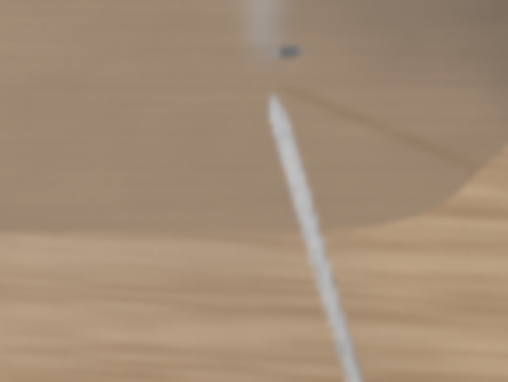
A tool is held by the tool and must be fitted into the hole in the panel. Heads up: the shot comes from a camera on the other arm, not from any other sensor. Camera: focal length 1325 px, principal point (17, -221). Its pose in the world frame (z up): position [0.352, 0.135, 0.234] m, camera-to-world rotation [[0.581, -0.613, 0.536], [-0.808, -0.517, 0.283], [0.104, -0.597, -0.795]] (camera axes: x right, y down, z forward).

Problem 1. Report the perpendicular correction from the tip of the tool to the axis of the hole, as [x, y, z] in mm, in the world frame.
[0.1, -0.1, 7.6]
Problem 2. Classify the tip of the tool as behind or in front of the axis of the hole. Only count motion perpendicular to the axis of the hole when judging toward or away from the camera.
Behind
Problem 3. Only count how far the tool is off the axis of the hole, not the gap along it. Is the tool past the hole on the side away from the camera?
Yes
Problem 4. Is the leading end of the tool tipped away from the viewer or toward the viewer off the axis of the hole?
Away
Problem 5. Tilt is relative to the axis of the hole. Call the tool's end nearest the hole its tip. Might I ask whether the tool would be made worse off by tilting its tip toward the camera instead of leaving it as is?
No
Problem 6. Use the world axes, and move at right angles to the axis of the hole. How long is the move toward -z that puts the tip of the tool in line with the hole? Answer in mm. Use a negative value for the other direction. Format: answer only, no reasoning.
-7.6
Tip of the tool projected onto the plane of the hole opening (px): (269, 81)
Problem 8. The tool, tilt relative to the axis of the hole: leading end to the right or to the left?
Left
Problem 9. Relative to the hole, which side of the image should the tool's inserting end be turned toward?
Right
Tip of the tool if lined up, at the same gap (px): (291, 65)
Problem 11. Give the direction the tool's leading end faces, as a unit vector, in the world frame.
[0.74, 0.67, -0.11]
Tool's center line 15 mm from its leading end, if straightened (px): (293, 227)
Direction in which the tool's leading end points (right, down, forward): [-0.12, -0.73, 0.67]
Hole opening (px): (288, 52)
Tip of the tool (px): (272, 94)
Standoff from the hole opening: 1.6 mm
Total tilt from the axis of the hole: 8 degrees
